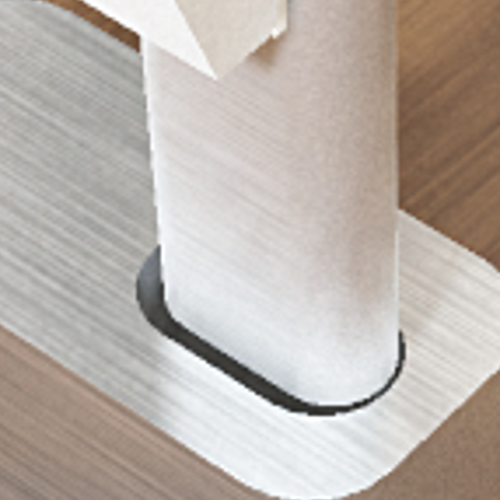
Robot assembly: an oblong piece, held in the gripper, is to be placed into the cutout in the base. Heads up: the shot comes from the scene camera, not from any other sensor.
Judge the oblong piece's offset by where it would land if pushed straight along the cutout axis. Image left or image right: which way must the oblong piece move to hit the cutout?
Image left

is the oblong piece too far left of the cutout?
no

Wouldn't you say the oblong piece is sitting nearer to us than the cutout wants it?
Yes

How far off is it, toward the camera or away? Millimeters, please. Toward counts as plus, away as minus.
+0.7 mm

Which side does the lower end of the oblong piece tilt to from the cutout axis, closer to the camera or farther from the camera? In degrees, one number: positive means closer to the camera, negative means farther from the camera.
+0.1
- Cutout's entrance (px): [269, 318]
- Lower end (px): [280, 323]
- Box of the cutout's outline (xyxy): [135, 225, 406, 416]
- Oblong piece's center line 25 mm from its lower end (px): [269, 97]
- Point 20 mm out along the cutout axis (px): [260, 142]
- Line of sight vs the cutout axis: 42.0 degrees
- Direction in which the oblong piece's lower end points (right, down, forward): [0.02, 0.54, 0.84]

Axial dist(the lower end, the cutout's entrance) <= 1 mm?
Yes
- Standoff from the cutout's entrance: 0.2 mm
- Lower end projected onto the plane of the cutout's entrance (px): [280, 324]
